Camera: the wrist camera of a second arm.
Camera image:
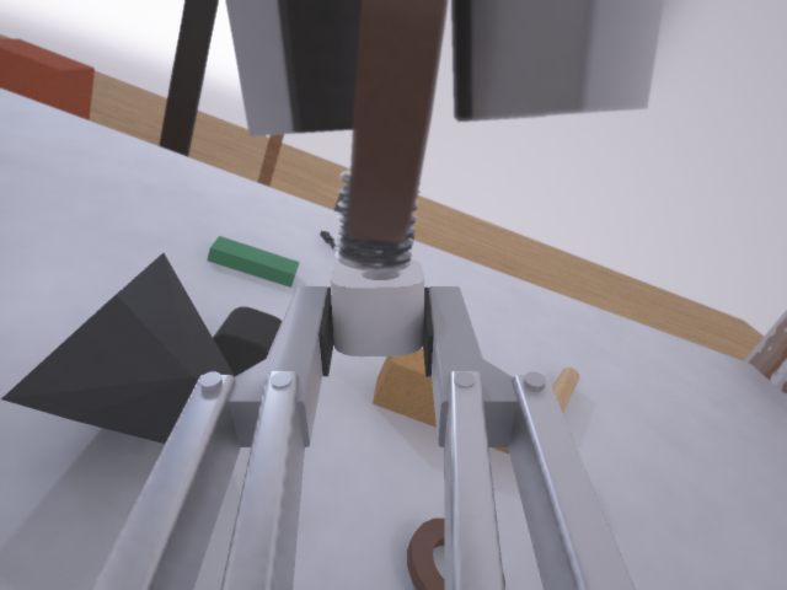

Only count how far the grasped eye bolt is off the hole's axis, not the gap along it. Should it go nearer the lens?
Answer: No
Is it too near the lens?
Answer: Yes
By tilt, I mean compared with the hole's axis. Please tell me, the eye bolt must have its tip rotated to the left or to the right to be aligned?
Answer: To the right.
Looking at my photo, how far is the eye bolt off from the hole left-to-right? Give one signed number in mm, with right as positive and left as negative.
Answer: -1.4 mm
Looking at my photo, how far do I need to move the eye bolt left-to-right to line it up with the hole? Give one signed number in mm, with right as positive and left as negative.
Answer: +1.4 mm
